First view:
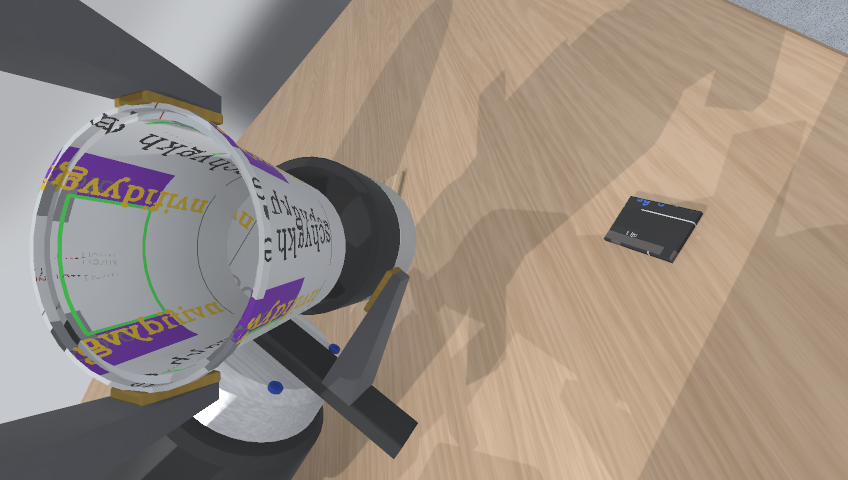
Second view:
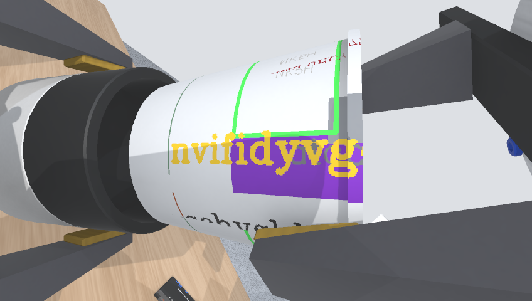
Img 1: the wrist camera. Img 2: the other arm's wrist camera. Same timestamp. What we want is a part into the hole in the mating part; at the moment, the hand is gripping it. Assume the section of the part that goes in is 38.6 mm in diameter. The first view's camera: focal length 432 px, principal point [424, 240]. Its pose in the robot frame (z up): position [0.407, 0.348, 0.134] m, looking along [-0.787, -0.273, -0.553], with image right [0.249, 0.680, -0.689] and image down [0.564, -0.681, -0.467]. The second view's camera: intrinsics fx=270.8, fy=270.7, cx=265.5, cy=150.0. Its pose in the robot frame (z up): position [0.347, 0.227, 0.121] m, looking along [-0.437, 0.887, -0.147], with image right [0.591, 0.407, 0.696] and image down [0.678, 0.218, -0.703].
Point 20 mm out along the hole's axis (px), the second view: [218, 150]
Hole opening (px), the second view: [159, 150]
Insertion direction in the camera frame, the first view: [0.23, 0.02, 0.97]
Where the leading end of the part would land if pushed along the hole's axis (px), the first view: [302, 247]
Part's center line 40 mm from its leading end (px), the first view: [170, 246]
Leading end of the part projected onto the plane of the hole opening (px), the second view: [151, 154]
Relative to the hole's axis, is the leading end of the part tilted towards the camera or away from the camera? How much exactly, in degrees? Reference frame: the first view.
Towards, 0.8°
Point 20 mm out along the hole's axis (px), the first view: [268, 233]
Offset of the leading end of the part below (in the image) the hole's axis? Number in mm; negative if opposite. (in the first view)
4
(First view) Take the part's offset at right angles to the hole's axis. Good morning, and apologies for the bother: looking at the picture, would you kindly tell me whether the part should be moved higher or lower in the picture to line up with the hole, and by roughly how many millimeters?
Higher, by 4 mm
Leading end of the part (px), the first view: [283, 246]
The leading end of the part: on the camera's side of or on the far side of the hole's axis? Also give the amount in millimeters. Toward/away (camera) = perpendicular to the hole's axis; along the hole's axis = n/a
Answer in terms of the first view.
Far side, 1 mm
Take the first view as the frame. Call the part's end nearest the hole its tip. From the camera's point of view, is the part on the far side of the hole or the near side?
The far side
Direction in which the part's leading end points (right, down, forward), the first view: [0.25, 0.02, 0.97]
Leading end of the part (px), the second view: [182, 154]
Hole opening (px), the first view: [305, 235]
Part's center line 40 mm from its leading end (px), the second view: [326, 153]
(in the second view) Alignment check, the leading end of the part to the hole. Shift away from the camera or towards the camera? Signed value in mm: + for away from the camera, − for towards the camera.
4
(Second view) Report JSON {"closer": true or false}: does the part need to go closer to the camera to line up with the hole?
{"closer": false}
